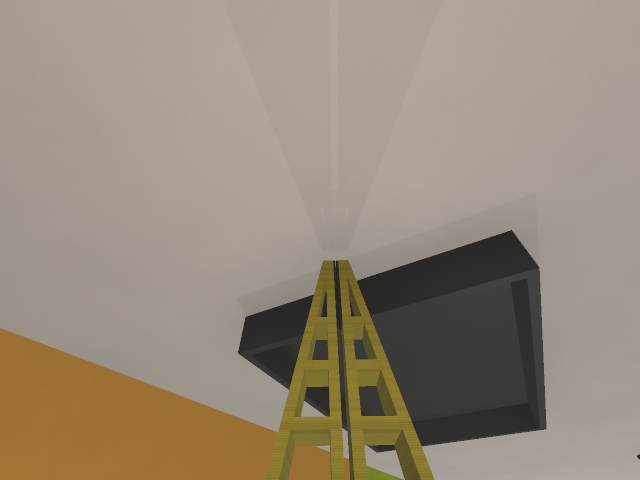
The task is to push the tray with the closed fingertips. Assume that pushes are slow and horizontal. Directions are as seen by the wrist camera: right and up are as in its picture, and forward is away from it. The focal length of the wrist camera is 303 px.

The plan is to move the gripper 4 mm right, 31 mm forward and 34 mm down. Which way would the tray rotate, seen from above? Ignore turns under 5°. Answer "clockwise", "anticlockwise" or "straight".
anticlockwise

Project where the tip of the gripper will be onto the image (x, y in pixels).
[341, 328]

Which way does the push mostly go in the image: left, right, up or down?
down
